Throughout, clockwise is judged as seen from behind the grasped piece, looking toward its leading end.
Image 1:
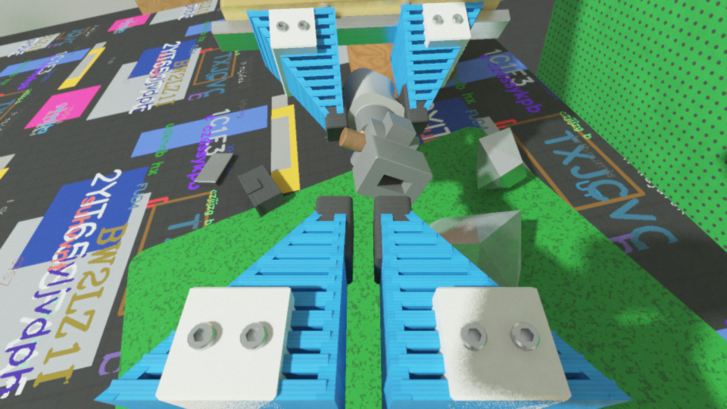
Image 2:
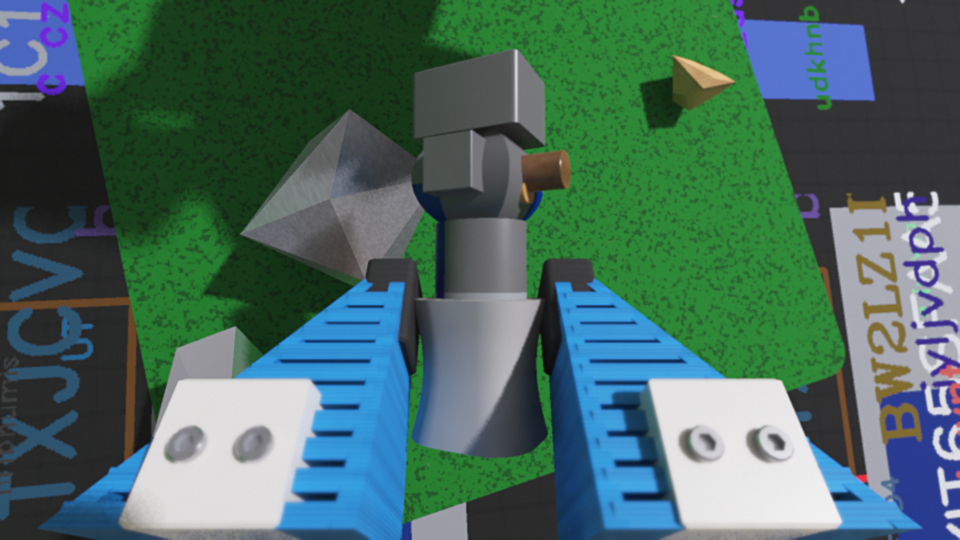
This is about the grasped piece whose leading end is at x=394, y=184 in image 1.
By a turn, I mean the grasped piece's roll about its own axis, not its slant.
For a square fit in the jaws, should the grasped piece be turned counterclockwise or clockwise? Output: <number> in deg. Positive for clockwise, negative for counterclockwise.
26

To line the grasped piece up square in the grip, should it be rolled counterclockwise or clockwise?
Clockwise
